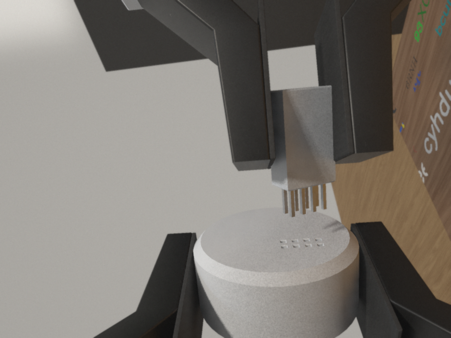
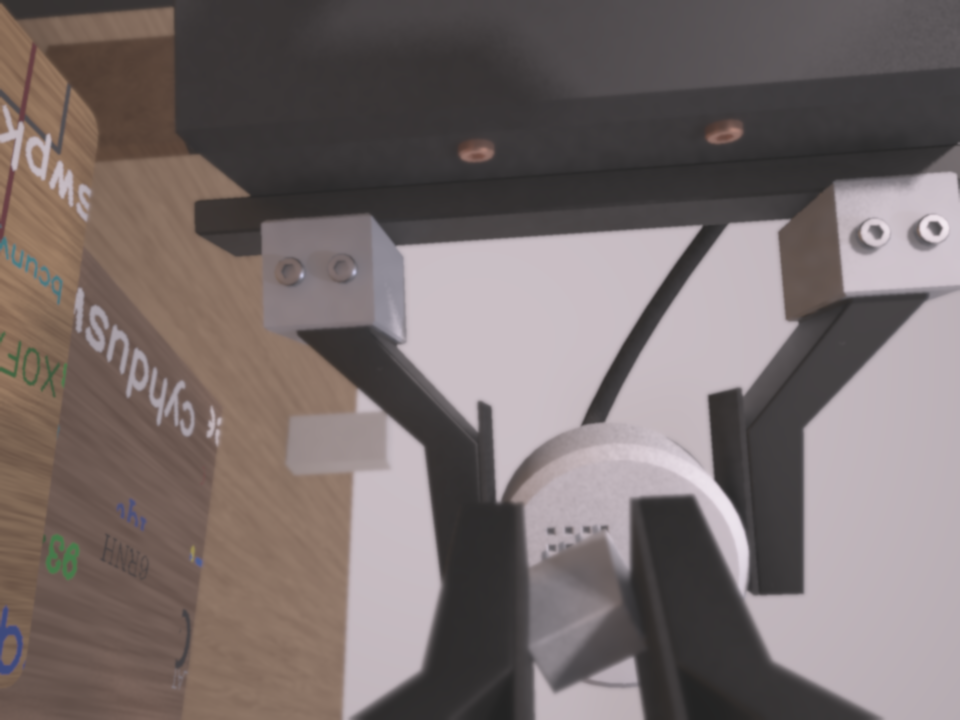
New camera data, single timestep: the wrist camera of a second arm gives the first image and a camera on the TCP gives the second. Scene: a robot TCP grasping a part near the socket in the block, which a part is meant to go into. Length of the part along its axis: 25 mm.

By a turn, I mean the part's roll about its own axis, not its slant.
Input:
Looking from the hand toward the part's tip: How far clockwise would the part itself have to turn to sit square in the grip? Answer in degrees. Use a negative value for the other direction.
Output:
26.3

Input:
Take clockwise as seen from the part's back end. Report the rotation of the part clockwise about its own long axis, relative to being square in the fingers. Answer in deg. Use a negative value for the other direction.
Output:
-26.3

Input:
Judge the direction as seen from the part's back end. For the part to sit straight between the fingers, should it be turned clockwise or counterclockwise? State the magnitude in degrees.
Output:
Clockwise, 26.3°
